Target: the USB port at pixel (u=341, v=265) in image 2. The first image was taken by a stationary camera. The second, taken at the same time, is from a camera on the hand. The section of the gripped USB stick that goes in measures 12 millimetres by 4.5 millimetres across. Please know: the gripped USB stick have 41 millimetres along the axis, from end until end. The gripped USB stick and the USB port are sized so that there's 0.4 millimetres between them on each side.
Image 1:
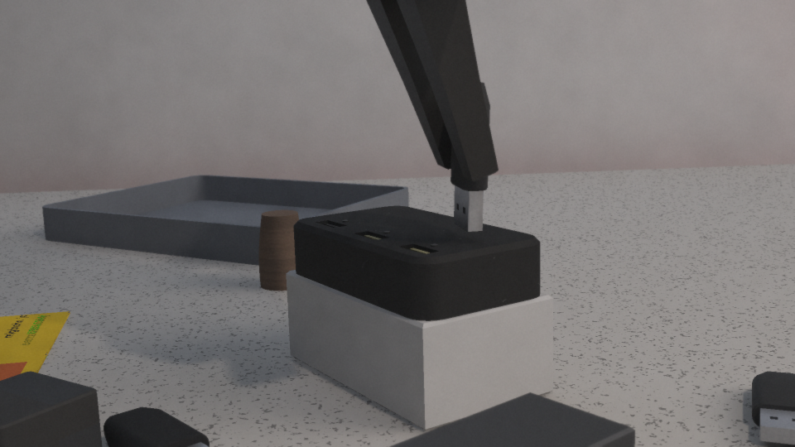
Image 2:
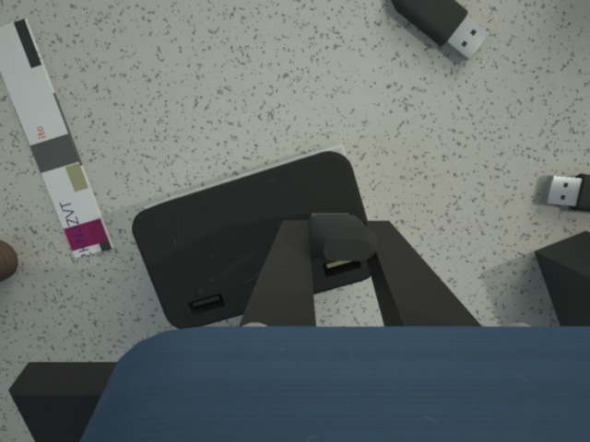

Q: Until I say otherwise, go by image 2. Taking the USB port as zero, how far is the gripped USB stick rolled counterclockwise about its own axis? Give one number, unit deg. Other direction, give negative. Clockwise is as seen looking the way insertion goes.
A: -17.5
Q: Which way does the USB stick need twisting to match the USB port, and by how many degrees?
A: Counterclockwise, 17.5°
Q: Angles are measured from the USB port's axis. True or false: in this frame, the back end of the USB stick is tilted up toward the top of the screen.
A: True
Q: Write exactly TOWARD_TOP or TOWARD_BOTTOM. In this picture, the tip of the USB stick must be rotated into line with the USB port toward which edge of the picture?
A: TOWARD_TOP
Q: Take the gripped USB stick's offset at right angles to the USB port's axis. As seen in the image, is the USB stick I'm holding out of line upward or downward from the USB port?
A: upward
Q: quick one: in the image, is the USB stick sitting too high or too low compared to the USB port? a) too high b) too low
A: a
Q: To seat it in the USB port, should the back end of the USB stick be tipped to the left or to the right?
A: left
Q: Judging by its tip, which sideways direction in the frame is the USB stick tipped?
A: Left
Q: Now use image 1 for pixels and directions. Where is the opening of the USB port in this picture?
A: (418, 248)
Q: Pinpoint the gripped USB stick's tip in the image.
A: (467, 227)
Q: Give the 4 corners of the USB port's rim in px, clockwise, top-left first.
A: (398, 246), (413, 243), (439, 251), (424, 254)
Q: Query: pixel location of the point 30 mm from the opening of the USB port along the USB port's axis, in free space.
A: (415, 141)
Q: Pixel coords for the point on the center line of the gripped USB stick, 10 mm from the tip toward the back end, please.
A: (468, 193)
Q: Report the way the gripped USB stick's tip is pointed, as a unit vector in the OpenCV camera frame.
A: [-0.01, 0.98, 0.22]
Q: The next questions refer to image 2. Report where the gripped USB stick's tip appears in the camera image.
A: (329, 220)
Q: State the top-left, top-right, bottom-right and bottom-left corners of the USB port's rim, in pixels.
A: (321, 263), (357, 253), (361, 267), (325, 277)
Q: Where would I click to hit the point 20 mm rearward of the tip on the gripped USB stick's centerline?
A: (336, 231)
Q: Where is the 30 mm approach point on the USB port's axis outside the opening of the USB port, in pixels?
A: (351, 299)
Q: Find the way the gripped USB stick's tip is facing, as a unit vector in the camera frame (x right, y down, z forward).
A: [0.00, -0.17, 0.99]
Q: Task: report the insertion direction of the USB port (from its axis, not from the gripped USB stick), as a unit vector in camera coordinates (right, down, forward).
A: [0.04, -0.19, 0.98]
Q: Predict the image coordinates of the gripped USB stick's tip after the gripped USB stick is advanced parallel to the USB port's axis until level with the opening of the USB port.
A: (328, 217)
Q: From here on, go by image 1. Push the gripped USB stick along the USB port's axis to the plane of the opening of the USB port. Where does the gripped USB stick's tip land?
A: (468, 240)
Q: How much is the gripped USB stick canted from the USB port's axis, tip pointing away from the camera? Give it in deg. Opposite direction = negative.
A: 1.6
